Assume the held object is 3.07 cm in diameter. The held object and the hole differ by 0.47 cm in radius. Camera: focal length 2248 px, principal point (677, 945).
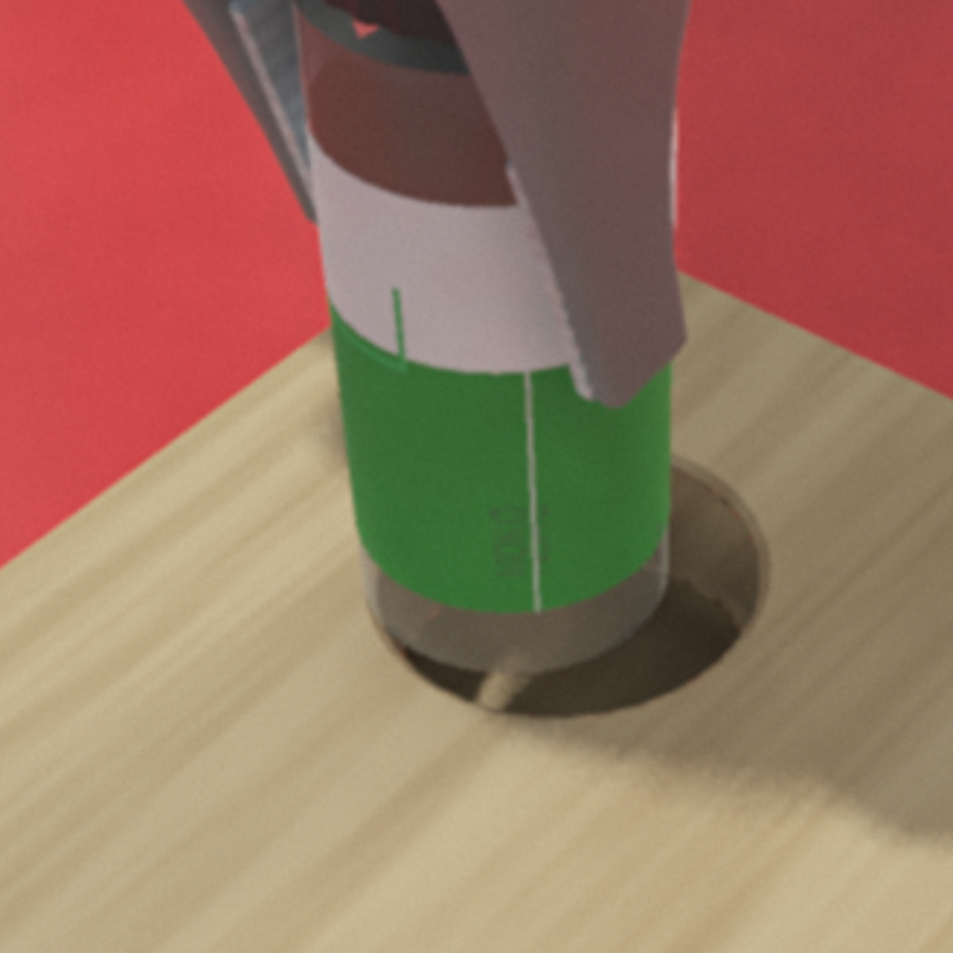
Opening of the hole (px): (567, 569)
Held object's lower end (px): (516, 581)
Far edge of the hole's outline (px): (555, 442)
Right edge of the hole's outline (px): (759, 553)
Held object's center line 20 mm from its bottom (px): (507, 421)
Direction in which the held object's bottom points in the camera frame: [-0.02, 0.63, 0.78]
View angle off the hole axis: 47°
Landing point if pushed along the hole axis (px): (518, 605)

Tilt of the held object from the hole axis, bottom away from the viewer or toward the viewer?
Toward

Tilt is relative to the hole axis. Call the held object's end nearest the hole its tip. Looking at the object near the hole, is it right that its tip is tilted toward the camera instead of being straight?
Yes

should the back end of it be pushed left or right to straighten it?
left

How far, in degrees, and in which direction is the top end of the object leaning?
2° to the right

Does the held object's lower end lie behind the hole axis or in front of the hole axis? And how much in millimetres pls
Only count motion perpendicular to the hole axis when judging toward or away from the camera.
In front, 5 mm

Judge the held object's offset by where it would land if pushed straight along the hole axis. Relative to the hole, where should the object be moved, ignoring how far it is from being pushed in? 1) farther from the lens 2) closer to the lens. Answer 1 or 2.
1

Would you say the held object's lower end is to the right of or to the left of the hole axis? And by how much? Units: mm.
Left, 5 mm
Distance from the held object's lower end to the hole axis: 7 mm
